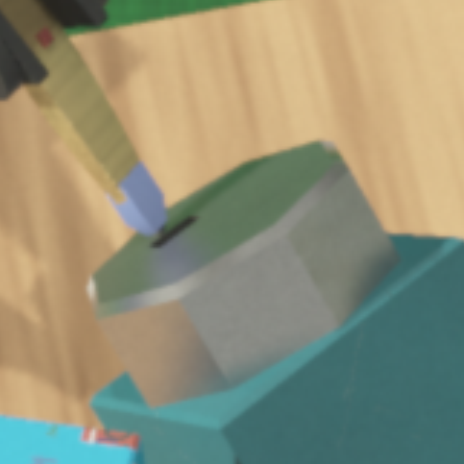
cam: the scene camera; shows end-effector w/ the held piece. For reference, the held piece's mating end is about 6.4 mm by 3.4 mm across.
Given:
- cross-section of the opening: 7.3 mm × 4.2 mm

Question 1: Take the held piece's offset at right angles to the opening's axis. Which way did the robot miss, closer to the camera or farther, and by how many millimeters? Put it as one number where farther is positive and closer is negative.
+3 mm
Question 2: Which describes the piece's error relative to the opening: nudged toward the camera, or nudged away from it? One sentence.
It's nudged away from the camera.
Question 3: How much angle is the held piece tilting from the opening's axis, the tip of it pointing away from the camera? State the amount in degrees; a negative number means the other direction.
-2
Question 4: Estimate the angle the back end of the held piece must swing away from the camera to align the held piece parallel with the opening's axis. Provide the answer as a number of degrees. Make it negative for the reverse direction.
-2
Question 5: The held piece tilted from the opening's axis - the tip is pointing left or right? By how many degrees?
Right, 3°
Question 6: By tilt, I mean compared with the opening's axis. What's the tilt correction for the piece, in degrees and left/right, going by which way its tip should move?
3° left
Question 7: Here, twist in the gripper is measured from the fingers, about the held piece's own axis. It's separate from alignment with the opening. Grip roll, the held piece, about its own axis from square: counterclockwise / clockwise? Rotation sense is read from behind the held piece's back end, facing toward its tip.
Counterclockwise
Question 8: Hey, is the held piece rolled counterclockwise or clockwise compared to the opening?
Counterclockwise
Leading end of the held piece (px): x=157, y=228
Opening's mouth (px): x=174, y=231
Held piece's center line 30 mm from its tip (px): x=35, y=45
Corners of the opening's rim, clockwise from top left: x=148, y=246, x=187, y=216, x=200, y=217, x=160, y=247
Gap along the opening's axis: 1 mm
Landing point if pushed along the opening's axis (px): x=160, y=233
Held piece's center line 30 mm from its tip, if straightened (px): x=44, y=41
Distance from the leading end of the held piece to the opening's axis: 4 mm
